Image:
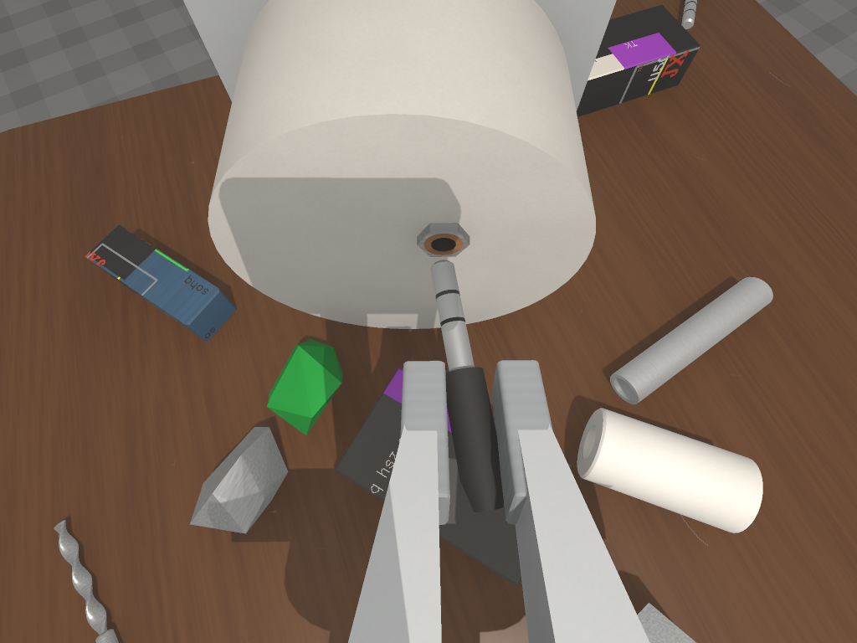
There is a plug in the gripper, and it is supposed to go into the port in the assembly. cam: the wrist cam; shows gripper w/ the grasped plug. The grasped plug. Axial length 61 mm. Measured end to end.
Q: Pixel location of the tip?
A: [441, 263]

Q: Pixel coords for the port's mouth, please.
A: [443, 244]

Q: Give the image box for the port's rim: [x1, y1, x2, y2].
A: [430, 237, 456, 251]

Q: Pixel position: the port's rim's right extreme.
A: [456, 244]

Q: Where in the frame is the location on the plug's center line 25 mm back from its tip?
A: [458, 353]

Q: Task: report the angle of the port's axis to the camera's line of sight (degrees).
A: 57.3

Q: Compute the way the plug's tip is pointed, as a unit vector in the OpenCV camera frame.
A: [-0.16, -0.93, 0.32]

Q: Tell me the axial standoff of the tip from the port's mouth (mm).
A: 3.7

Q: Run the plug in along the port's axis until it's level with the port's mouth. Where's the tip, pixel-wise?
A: [441, 252]

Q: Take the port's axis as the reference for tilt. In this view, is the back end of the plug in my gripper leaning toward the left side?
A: No

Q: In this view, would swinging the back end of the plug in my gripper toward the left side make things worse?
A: No

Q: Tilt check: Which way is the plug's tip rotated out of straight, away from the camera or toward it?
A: The tip is rotated 4.3° toward the camera.

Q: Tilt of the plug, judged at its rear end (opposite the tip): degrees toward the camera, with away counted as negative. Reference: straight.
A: -4.3°

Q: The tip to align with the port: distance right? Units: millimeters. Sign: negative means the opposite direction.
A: 0.6

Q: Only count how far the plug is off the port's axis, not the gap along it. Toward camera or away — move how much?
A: 3.6 mm toward the camera.

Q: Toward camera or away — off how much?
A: 3.6 mm away from the camera.
